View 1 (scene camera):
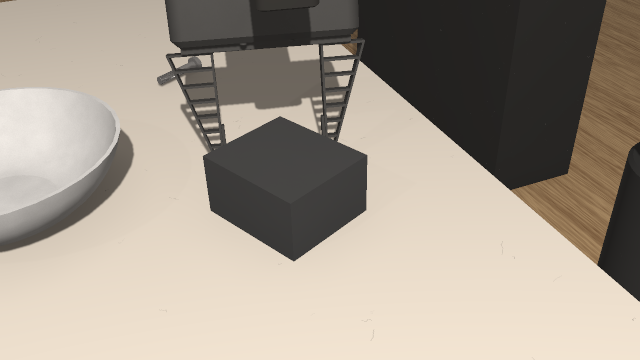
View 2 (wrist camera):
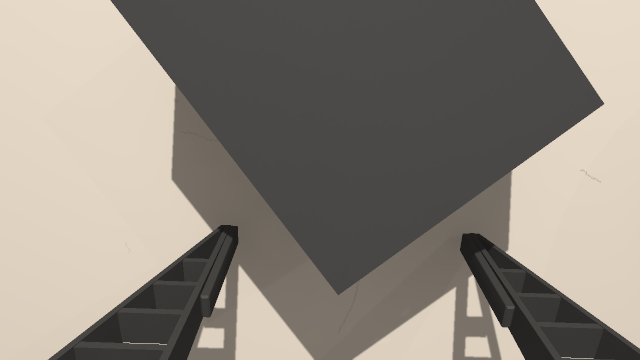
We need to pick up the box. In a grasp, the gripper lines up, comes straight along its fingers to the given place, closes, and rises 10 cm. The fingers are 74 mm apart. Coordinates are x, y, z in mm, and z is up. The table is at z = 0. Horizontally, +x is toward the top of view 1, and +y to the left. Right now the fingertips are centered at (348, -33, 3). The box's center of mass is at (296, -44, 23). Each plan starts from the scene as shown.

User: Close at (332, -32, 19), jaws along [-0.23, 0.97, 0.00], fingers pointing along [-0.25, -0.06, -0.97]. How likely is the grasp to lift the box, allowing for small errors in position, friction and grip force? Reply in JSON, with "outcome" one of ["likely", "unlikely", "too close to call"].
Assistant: {"outcome": "unlikely"}

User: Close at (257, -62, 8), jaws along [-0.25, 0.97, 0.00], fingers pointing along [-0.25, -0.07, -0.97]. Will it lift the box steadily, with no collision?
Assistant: No.

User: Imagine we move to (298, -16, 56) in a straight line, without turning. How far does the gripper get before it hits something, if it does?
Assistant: About 34 mm

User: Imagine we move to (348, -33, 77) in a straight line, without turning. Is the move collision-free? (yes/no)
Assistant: yes

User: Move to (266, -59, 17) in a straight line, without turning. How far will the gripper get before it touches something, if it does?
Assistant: About 27 mm
